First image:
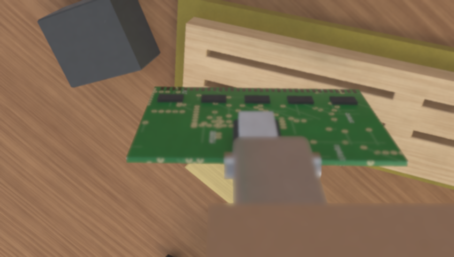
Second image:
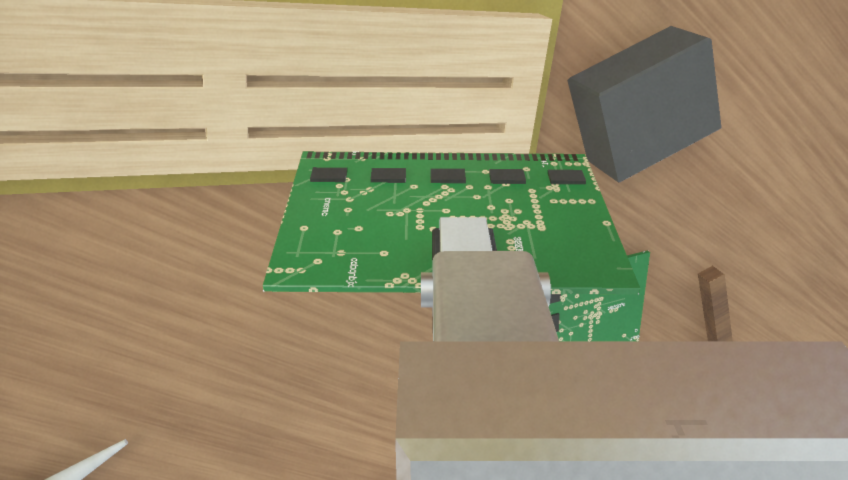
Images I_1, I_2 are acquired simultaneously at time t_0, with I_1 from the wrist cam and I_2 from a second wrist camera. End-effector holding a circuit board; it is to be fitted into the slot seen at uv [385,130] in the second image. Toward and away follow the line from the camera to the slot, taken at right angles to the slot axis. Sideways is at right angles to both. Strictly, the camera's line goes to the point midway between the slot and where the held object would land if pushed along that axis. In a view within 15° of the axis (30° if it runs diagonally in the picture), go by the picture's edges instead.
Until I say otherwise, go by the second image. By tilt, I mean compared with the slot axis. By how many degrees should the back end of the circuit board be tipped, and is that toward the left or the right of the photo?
18°, toward the right.
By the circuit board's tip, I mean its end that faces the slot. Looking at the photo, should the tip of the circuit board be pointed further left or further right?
It should be pointed further left.
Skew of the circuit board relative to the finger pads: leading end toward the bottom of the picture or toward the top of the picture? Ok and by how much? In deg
up, 6°
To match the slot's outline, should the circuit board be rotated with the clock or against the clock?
with
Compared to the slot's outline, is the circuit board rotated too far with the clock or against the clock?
against
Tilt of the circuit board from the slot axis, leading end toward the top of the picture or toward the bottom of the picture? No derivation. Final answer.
up
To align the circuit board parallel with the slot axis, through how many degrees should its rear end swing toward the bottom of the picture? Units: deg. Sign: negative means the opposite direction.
-6
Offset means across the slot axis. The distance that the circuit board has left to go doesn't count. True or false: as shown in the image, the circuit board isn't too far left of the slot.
True
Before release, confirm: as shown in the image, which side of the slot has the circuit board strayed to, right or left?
Right
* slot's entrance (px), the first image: [296, 73]
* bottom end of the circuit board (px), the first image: [256, 89]
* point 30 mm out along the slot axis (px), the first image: [276, 110]
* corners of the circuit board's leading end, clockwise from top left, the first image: [158, 86], [354, 89], [354, 93], [159, 90]
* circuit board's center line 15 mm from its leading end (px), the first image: [259, 105]
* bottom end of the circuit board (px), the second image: [444, 154]
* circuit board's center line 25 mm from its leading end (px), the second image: [447, 209]
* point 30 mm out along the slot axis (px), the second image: [420, 172]
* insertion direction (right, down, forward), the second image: [-0.32, -0.46, 0.83]
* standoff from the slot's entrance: 19 mm
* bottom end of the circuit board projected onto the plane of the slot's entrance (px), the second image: [419, 129]
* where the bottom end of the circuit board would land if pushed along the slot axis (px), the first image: [270, 68]
